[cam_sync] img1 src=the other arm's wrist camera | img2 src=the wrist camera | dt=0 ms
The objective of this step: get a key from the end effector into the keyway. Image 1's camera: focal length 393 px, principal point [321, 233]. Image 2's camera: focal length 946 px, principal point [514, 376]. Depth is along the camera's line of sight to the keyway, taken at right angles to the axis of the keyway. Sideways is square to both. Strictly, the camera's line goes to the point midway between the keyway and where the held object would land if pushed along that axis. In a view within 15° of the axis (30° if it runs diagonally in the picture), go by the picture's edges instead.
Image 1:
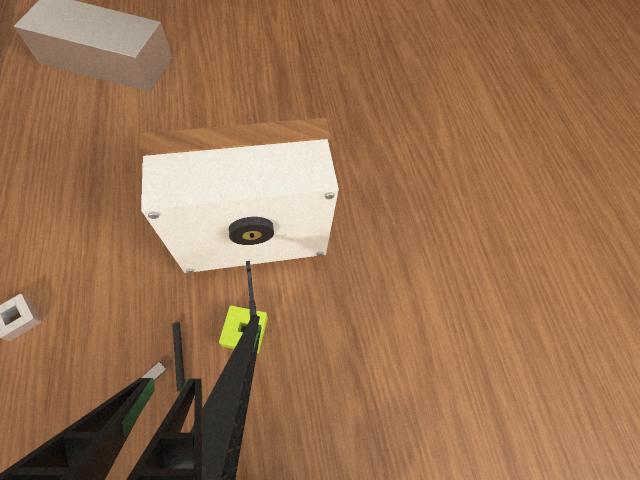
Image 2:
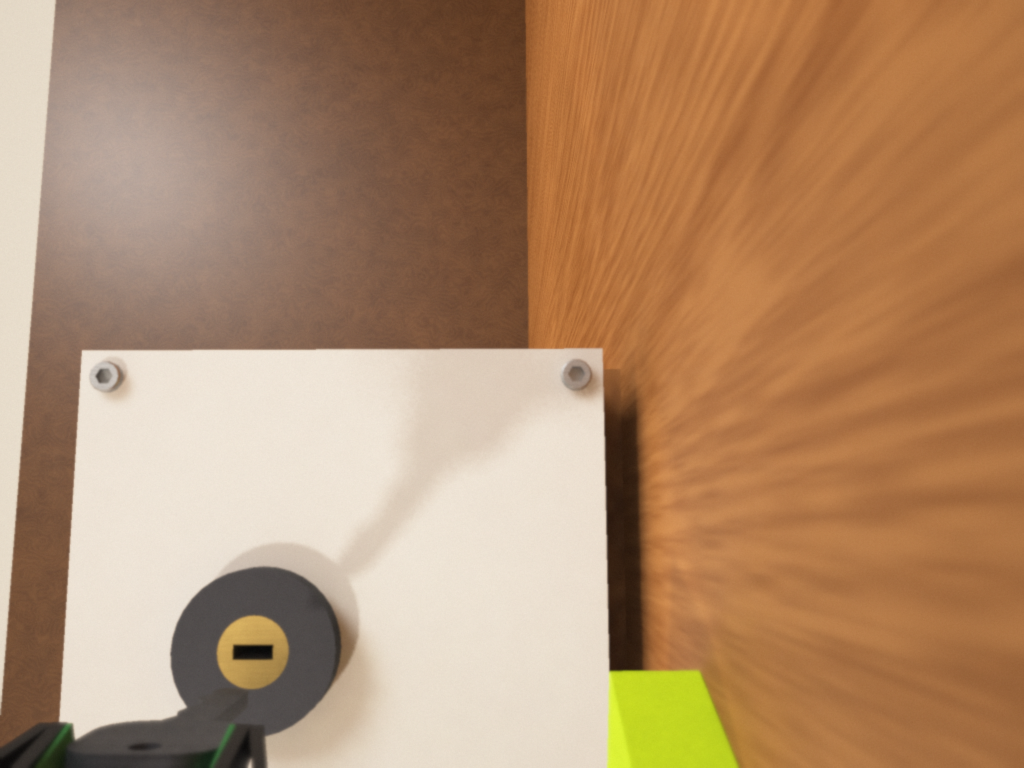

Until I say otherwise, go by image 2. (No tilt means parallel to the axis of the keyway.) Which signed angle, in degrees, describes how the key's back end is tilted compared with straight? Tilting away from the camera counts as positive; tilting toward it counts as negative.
-2°
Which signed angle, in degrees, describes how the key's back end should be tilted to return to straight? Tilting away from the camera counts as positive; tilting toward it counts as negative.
+2°
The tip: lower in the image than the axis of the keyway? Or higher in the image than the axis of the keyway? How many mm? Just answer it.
4.4 mm lower
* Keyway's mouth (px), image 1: [251, 235]
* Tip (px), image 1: [247, 261]
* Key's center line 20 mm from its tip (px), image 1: [250, 289]
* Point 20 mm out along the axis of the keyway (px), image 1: [254, 261]
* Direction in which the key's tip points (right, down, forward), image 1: [-0.17, -0.91, 0.38]
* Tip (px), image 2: [229, 695]
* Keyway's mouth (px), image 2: [252, 652]
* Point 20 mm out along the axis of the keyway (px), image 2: [221, 669]
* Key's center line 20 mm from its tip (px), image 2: [197, 720]
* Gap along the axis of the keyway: 18.5 mm
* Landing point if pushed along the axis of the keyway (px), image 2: [257, 677]
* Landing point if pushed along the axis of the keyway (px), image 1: [245, 236]
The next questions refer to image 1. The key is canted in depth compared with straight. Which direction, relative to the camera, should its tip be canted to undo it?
Away from the camera
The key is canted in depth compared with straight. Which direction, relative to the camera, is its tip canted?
Toward the camera
